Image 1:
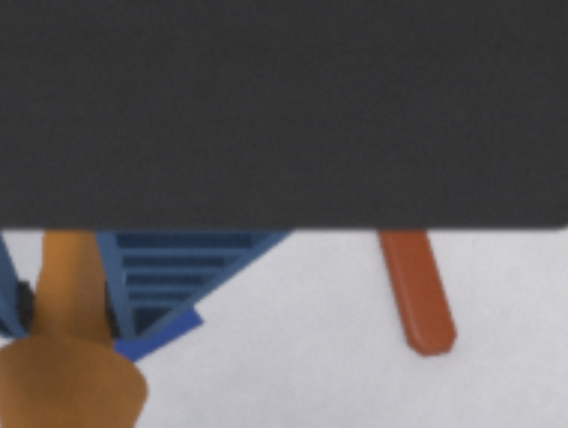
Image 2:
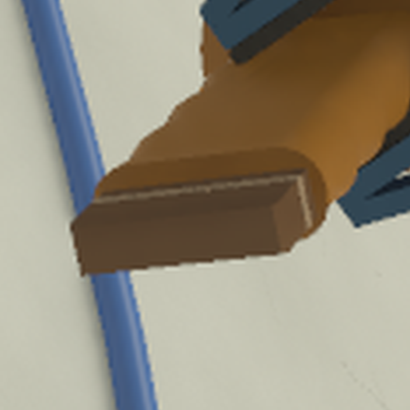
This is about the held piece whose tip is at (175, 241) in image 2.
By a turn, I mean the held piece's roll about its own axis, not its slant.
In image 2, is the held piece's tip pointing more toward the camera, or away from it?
Toward
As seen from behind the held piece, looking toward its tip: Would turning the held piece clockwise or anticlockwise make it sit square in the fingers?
Clockwise
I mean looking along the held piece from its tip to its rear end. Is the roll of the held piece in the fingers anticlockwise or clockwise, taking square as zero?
Clockwise
